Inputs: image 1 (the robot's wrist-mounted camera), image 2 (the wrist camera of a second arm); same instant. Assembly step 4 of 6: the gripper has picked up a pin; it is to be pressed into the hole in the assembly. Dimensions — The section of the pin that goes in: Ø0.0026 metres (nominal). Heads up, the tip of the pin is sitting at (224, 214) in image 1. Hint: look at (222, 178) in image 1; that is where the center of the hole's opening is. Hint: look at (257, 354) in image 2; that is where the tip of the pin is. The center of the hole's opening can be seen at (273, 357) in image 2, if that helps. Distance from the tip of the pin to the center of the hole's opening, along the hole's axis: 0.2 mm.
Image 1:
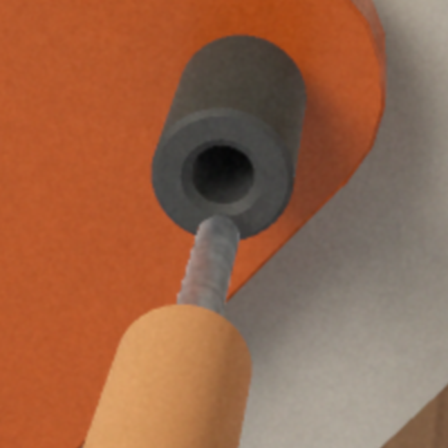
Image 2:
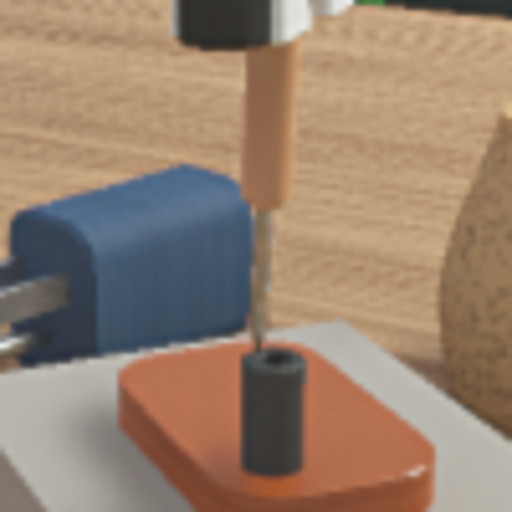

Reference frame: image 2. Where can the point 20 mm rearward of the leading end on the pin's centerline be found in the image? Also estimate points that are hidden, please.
(264, 217)
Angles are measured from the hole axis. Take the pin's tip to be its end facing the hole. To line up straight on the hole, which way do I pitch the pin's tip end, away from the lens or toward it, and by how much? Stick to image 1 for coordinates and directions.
Toward the lens, 2°
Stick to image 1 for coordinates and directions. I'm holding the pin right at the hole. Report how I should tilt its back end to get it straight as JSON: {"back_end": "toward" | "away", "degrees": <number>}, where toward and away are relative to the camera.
{"back_end": "away", "degrees": 2}
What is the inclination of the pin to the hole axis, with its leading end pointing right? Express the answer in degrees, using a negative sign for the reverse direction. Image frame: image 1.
1
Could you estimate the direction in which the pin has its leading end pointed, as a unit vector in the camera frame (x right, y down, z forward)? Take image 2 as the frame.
[-0.04, 0.95, 0.32]
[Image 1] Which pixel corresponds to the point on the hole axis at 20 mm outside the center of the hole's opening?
(188, 313)
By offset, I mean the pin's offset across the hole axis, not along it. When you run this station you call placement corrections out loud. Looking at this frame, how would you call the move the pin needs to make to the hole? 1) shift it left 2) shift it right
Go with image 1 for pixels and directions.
1
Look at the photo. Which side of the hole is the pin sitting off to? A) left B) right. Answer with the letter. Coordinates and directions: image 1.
B
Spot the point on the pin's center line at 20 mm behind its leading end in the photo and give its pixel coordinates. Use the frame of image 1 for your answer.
(190, 342)
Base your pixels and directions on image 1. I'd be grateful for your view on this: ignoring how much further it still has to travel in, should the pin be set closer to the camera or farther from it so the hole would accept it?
closer
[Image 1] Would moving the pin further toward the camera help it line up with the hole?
Yes
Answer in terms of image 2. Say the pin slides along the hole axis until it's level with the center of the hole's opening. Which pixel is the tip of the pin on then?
(257, 355)
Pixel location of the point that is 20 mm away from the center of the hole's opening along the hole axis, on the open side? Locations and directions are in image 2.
(275, 219)
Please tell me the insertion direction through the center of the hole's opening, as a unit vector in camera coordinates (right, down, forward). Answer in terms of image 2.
[0.00, 0.95, 0.30]
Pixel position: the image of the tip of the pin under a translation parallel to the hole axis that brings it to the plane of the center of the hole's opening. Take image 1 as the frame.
(224, 214)
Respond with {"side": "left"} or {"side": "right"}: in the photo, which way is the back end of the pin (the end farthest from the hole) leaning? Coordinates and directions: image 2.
{"side": "right"}
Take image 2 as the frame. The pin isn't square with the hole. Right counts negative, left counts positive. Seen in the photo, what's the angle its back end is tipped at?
-2°
